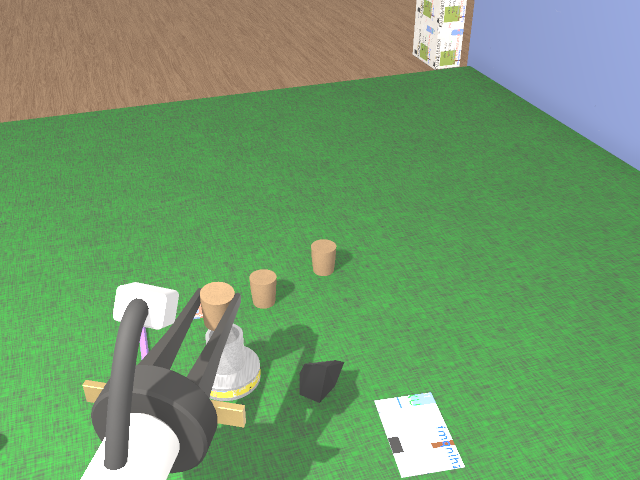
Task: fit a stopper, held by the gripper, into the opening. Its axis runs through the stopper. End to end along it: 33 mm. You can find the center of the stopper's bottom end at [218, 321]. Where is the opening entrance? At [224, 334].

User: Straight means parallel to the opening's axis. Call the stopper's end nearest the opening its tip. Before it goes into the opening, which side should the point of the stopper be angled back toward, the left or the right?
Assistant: It should be angled back toward the right.
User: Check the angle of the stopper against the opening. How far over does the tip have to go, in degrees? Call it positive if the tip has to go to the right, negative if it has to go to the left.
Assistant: +3.0°
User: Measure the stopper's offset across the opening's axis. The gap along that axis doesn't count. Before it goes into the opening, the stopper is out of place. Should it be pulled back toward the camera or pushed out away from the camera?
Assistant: Pushed out
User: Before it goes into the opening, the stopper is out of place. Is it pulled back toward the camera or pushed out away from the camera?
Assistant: Pulled back
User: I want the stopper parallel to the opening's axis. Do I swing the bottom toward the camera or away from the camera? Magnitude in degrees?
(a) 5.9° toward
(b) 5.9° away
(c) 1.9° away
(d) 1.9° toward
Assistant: a
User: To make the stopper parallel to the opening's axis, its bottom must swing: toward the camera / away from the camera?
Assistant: Toward
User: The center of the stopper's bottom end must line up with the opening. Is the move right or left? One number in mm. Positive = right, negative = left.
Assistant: 4.2
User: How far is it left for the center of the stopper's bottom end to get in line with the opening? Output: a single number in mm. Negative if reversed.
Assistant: -4.2
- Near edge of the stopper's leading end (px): [218, 331]
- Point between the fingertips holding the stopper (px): [220, 293]
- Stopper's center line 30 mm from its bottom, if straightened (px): [215, 293]
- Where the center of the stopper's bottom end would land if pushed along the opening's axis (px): [220, 345]
